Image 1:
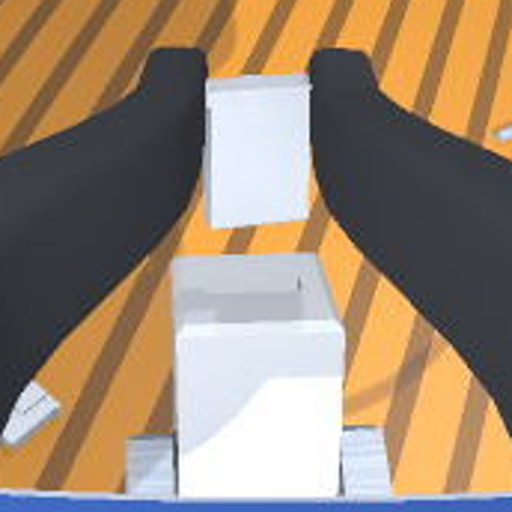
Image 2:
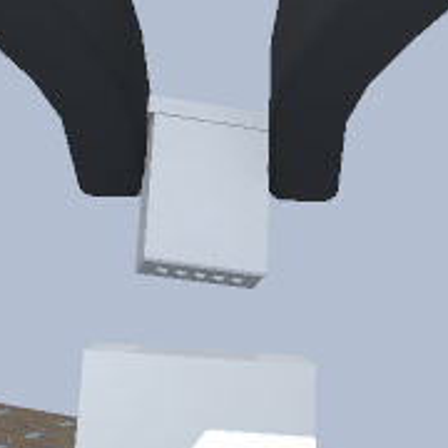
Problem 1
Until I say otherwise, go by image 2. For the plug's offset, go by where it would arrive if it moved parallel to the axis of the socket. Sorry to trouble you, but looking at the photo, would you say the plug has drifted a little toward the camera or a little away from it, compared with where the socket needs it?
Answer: toward
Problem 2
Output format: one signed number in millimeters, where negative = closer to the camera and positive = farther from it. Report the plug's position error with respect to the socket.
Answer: -2.5
